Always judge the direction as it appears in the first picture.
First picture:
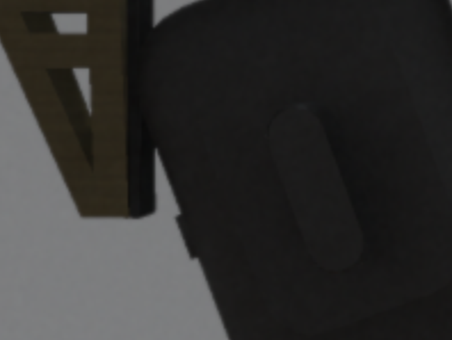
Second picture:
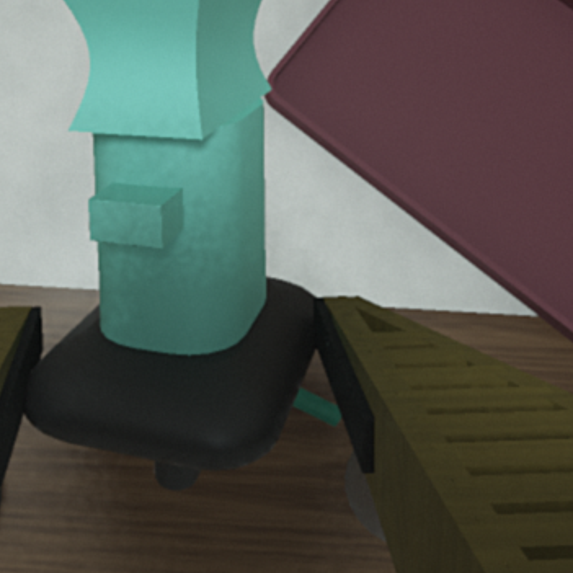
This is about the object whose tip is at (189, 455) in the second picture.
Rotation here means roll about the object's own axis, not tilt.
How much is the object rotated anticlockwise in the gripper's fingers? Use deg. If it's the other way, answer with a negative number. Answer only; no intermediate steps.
21.0
